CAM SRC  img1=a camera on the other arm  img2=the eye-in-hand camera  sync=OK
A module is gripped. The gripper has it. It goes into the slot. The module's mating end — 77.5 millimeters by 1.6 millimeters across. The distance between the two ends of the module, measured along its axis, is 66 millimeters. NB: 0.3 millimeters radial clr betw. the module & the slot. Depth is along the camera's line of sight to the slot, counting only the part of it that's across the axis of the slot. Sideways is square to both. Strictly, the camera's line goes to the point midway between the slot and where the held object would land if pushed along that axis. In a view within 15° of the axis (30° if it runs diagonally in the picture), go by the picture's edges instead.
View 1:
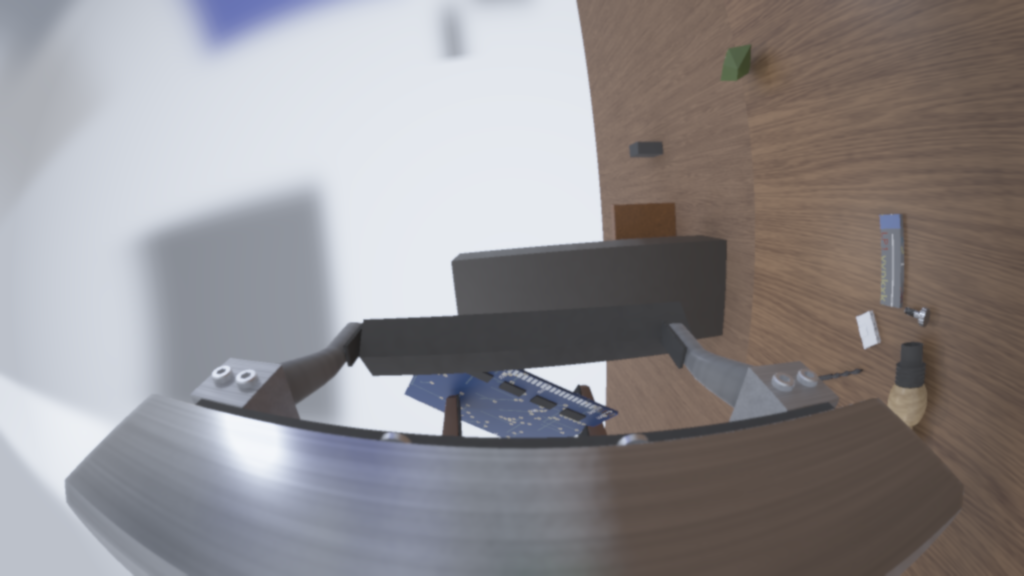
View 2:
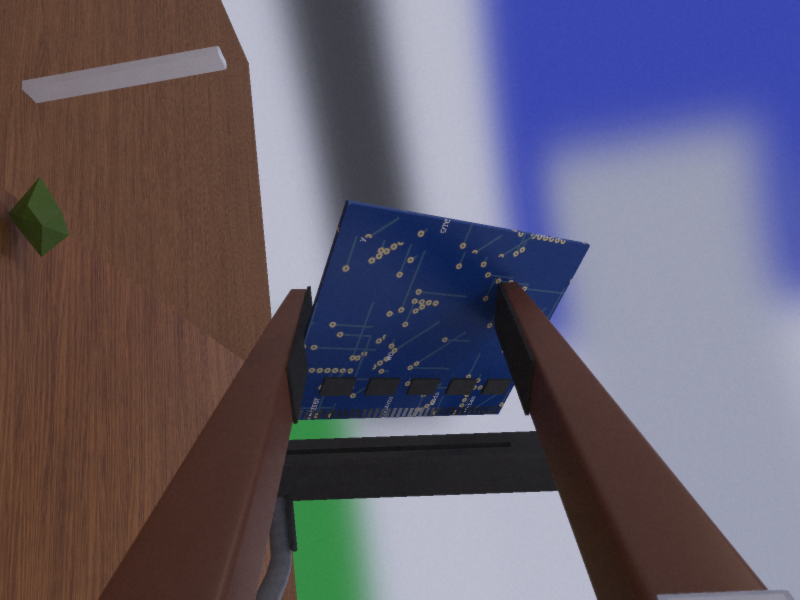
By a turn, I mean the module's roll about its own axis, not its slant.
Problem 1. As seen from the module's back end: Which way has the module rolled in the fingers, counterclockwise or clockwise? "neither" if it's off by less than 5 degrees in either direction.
counterclockwise

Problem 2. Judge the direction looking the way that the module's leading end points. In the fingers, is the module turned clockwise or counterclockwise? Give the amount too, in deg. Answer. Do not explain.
22 degrees counterclockwise
